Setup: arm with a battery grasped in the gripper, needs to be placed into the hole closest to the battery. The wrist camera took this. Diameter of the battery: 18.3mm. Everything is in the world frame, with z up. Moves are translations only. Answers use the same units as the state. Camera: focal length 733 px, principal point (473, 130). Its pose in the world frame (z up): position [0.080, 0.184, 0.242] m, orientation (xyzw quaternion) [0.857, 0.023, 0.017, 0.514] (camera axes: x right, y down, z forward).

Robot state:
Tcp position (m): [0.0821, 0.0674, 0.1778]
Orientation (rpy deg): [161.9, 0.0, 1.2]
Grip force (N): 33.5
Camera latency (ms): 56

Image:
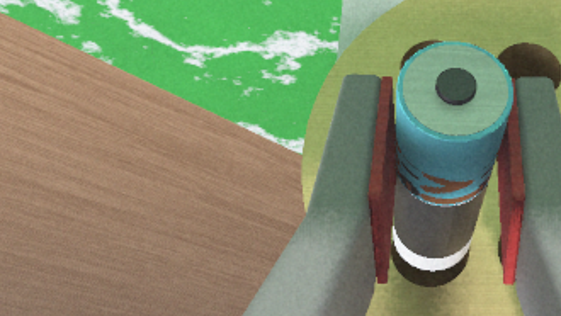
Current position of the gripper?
[0.0821, 0.0674, 0.1778]
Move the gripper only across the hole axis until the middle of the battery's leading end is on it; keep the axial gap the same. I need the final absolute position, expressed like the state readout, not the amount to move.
[0.0817, 0.0674, 0.1789]
